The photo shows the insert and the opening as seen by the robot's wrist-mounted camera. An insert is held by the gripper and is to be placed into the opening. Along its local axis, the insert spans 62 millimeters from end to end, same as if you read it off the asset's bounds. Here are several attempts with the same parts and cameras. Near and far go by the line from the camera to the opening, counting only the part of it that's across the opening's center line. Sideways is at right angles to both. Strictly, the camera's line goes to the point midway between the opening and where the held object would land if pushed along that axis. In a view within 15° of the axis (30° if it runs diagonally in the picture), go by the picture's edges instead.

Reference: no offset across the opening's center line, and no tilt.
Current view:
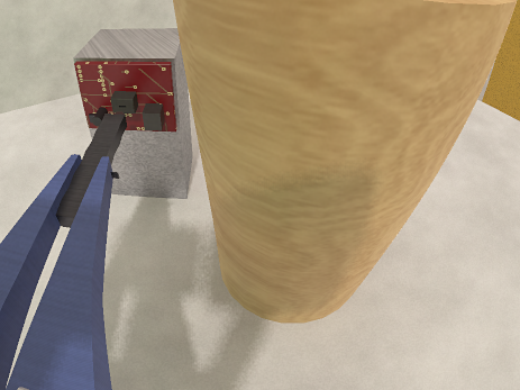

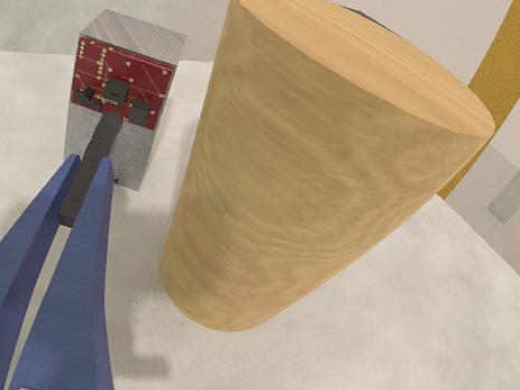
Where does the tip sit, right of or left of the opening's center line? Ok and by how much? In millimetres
4.2 mm right

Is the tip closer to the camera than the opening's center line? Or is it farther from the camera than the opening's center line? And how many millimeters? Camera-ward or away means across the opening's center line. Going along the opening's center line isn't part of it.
1.0 mm farther

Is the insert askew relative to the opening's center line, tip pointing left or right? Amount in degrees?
2 degrees left

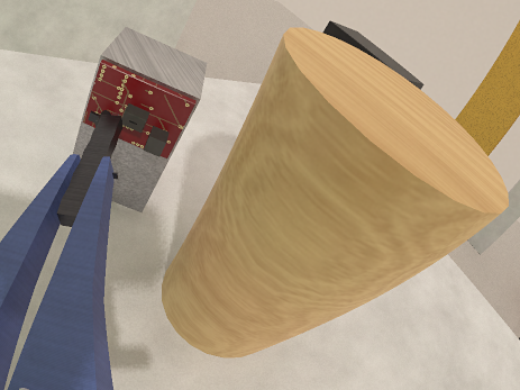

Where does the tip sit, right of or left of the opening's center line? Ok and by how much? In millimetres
8.7 mm left

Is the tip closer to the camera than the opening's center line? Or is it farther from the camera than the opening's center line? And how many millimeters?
0.4 mm closer

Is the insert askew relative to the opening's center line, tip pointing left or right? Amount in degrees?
3 degrees left

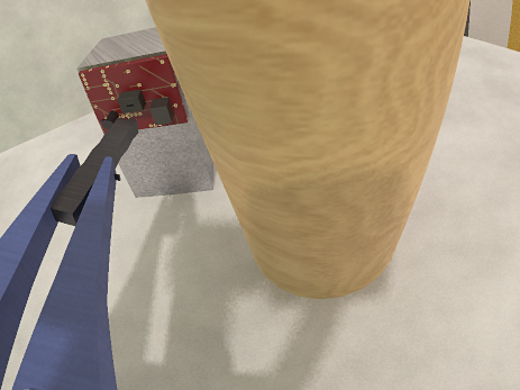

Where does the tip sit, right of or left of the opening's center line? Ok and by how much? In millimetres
3.4 mm right

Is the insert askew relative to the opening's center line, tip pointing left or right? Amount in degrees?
9 degrees right

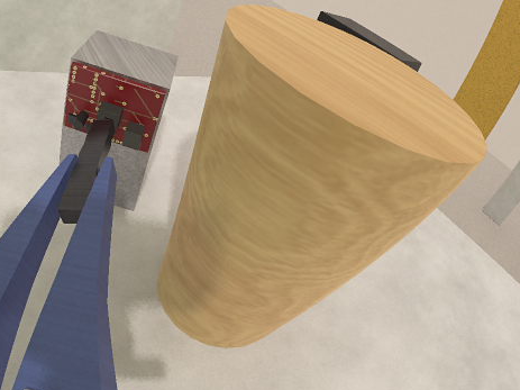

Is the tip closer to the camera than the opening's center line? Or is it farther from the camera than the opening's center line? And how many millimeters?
2.1 mm closer

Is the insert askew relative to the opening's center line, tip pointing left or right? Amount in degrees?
3 degrees left
